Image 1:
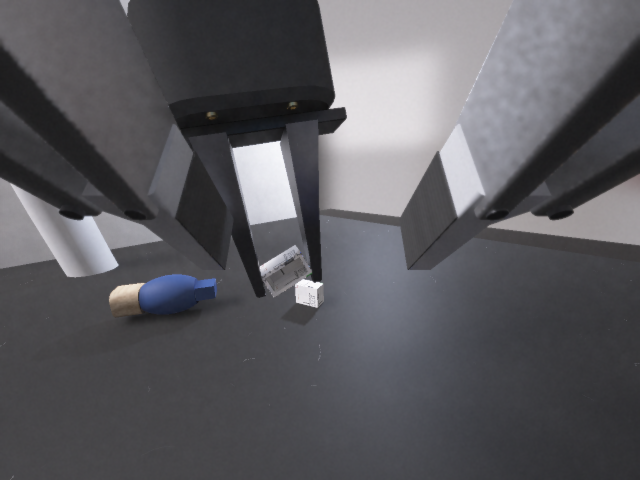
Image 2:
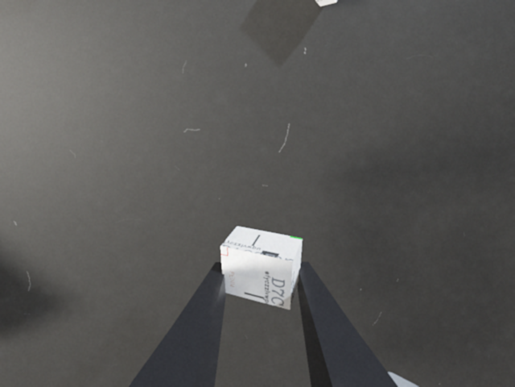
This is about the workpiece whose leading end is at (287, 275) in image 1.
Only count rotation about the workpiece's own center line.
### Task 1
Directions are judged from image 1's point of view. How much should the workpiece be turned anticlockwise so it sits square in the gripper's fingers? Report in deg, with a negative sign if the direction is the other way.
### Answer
-19.3

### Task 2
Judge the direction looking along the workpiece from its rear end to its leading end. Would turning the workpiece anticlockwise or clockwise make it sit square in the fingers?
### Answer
anticlockwise

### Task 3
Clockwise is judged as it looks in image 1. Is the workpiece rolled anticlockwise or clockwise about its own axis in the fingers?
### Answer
anticlockwise

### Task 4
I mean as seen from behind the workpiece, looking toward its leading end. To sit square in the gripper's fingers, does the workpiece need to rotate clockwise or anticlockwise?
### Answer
anticlockwise
